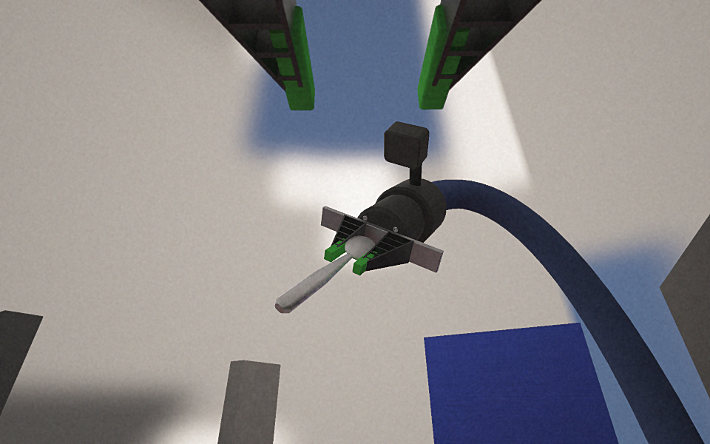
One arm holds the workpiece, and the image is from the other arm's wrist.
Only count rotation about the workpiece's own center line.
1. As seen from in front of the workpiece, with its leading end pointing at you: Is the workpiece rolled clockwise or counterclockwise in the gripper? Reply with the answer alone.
clockwise

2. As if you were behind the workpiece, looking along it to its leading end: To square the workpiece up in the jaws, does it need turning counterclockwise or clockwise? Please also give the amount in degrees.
clockwise, 19 degrees

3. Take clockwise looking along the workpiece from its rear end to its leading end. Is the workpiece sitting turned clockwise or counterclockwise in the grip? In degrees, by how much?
counterclockwise, 19 degrees
